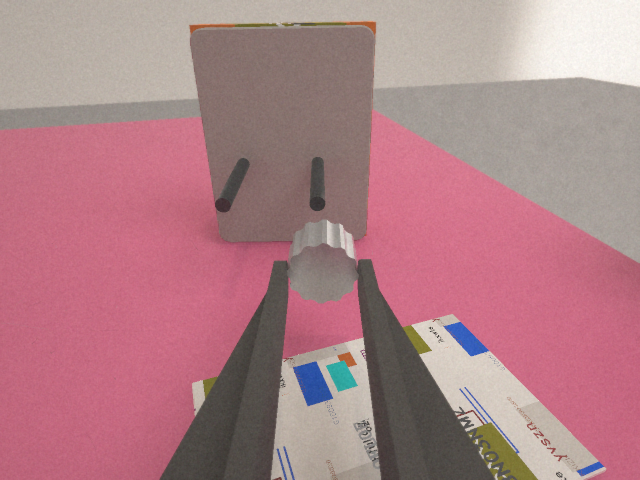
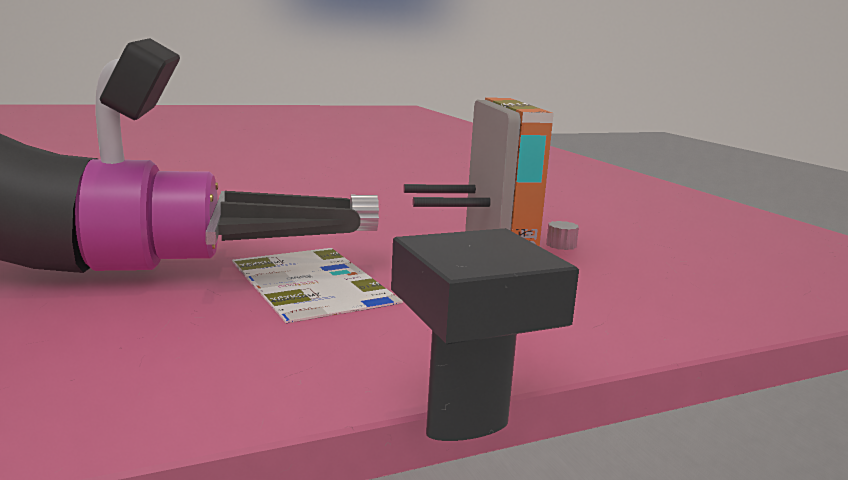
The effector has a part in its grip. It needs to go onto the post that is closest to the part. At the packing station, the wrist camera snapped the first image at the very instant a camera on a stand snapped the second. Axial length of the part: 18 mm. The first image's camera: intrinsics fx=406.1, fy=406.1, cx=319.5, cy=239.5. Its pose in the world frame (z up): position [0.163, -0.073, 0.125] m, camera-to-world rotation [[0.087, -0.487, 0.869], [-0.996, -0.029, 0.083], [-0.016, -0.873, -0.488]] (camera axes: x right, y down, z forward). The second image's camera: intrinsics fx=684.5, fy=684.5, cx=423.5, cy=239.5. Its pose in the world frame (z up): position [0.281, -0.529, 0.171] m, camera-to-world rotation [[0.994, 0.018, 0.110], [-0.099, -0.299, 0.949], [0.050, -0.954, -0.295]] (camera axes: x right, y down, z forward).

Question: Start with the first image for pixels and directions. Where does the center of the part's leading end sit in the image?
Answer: [322, 248]
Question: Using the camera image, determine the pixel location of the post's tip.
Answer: [317, 203]
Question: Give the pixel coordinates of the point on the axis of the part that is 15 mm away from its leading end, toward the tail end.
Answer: [322, 269]
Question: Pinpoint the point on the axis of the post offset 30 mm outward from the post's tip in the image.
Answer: [317, 236]
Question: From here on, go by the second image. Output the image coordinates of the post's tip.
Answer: [413, 202]
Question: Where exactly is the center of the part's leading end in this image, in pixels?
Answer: [376, 212]
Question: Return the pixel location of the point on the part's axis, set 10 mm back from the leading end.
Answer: [362, 212]
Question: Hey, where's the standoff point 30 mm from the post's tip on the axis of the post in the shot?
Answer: [371, 201]
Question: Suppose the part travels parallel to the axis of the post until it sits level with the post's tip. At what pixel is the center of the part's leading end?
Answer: [413, 212]
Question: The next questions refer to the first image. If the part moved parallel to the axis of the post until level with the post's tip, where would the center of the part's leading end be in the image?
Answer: [322, 219]
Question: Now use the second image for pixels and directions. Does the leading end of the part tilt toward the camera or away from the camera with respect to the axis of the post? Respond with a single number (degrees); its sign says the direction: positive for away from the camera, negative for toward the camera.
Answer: -1
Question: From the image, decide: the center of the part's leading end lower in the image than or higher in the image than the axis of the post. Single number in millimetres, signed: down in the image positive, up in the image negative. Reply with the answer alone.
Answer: 7.8
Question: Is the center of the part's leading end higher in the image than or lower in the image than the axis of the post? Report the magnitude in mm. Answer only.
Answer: Lower, 7.8 mm
